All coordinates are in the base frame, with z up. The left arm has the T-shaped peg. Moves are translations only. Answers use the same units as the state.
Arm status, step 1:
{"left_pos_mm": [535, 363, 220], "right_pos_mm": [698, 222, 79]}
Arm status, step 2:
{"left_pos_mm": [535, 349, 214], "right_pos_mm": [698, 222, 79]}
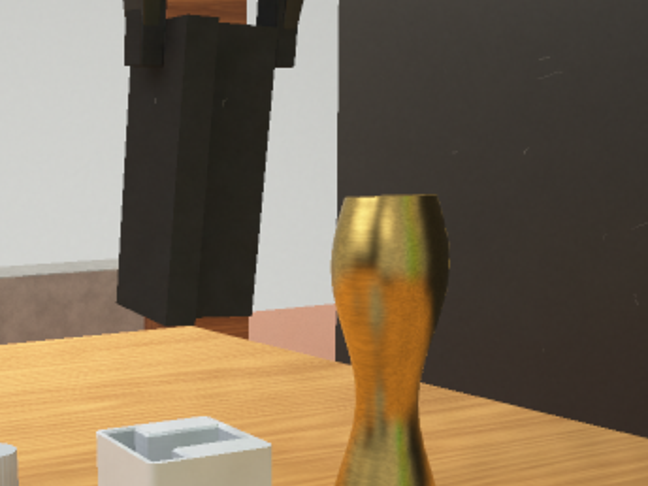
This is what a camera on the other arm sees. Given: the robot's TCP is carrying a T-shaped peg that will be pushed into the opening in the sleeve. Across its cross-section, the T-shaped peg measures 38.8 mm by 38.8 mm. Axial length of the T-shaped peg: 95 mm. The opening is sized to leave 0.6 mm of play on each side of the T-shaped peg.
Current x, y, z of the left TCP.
[535, 349, 214]
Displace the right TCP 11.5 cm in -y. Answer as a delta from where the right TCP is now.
[0, -115, 0]
